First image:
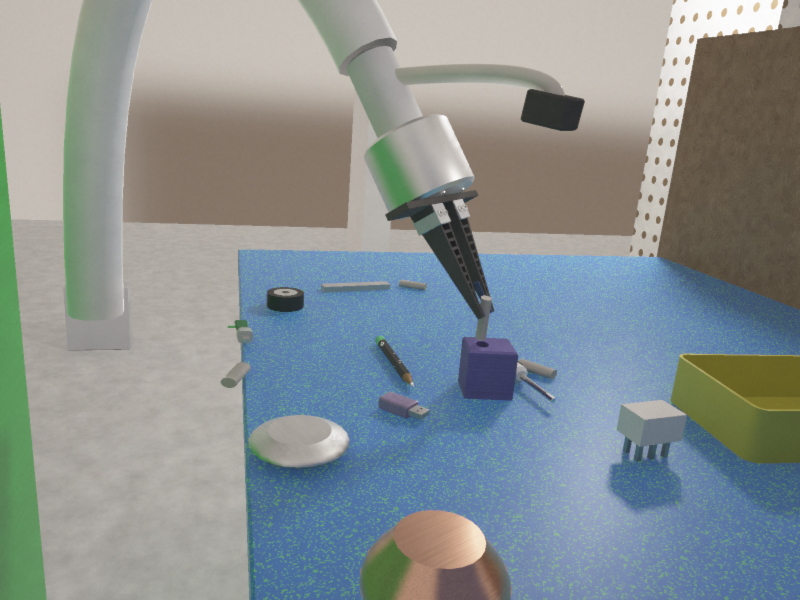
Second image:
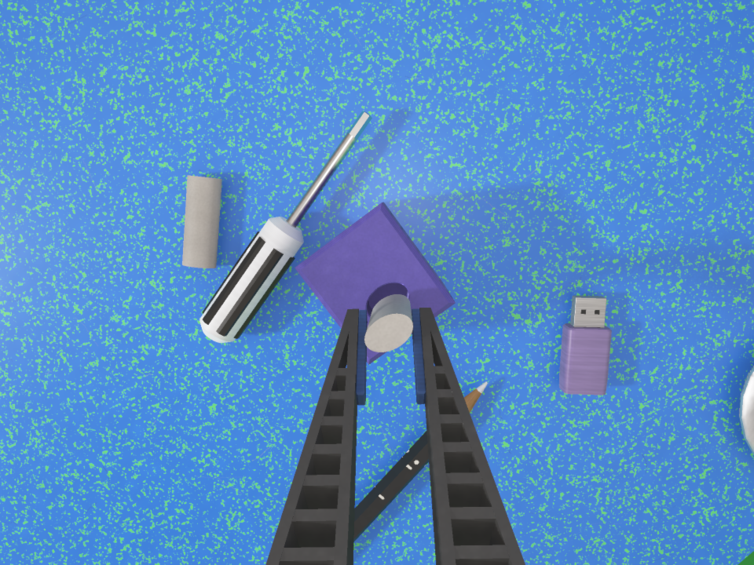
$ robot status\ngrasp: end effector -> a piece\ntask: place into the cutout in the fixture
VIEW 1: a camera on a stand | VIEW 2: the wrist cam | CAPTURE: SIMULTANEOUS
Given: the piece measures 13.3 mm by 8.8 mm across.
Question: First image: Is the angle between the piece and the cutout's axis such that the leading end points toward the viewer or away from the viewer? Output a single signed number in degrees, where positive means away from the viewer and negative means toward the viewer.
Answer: 0

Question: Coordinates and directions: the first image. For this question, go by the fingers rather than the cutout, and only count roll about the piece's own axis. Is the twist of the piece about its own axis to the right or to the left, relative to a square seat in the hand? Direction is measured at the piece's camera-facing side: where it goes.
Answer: right

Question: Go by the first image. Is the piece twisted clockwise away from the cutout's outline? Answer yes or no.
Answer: Yes

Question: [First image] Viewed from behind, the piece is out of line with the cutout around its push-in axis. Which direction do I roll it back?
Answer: Counterclockwise

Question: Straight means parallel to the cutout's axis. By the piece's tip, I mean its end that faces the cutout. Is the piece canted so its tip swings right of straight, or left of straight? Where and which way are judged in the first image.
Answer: Left

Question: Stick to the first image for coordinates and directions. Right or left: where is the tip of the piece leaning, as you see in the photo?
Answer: left

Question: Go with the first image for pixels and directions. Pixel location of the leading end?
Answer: [480, 337]

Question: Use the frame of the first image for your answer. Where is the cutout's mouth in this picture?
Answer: [482, 344]

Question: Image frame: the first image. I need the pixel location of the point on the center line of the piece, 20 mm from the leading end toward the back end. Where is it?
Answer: [483, 315]

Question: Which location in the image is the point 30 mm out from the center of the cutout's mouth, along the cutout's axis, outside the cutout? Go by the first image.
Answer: [486, 310]

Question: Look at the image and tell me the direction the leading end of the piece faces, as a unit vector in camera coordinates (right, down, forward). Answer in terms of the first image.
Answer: [-0.10, 0.95, 0.28]

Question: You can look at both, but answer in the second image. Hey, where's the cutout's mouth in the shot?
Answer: [387, 301]

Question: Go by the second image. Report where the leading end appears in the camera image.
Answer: [390, 309]

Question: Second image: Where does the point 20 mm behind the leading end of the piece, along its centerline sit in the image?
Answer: [389, 321]

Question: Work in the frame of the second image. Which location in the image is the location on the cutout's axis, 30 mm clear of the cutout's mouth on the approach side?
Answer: [386, 321]

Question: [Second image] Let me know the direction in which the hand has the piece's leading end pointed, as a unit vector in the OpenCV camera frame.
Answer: [0.04, -0.11, 0.99]

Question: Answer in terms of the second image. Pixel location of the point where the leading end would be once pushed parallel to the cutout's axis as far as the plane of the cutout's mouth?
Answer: [390, 306]

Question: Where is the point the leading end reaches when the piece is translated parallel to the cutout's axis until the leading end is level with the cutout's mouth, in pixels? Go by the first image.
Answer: [479, 343]
